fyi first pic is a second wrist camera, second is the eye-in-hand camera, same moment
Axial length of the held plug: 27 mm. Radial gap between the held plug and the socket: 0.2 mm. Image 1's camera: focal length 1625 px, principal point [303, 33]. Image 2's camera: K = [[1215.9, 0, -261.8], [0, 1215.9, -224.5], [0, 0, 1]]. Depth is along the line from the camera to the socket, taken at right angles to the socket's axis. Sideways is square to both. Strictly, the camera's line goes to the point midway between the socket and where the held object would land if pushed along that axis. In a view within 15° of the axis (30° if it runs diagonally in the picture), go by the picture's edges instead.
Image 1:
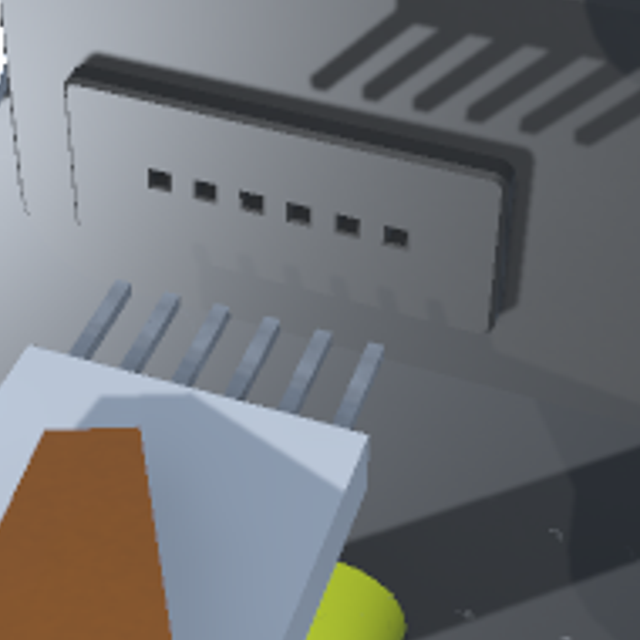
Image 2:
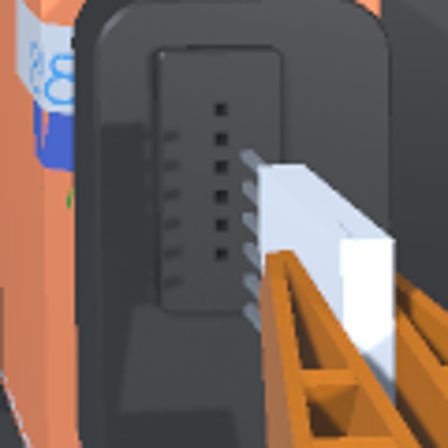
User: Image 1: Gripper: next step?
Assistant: Move the held plug 2 mm left. Then slide it straight in.
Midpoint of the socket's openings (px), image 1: [275, 209]
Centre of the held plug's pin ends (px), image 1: [247, 317]
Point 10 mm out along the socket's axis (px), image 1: [221, 304]
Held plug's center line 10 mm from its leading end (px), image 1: [187, 428]
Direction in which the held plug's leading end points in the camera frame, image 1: [0.33, -0.53, 0.78]
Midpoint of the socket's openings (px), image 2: [222, 183]
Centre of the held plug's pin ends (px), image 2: [248, 232]
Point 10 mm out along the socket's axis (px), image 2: [256, 218]
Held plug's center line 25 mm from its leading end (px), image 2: [360, 352]
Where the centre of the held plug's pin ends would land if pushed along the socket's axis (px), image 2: [215, 197]
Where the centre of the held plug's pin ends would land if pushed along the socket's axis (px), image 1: [298, 223]
